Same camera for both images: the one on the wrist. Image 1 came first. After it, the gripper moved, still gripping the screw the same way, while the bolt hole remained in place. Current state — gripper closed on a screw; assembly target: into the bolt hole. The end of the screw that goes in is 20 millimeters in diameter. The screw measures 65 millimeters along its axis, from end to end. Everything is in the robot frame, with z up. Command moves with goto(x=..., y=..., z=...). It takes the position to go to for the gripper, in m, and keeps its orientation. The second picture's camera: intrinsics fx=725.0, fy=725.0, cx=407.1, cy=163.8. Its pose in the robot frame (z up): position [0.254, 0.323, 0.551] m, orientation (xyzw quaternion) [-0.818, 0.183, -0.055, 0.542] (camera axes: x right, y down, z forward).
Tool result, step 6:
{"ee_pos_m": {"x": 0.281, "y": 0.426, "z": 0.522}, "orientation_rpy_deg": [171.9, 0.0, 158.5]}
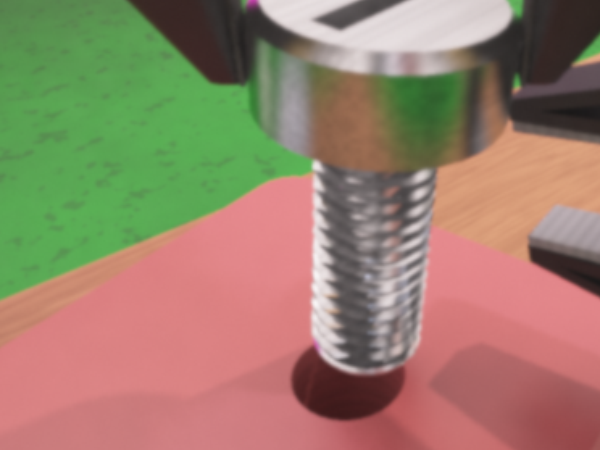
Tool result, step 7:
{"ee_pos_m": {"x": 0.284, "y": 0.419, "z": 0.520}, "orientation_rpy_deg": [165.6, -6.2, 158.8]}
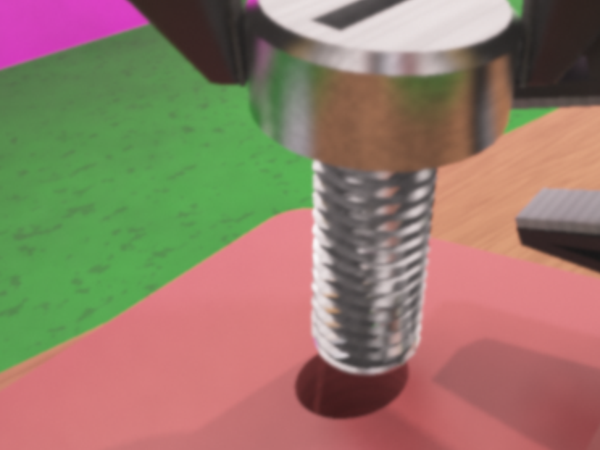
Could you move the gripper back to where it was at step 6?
goto(x=0.281, y=0.426, z=0.522)
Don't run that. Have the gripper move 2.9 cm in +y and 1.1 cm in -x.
goto(x=0.273, y=0.448, z=0.520)
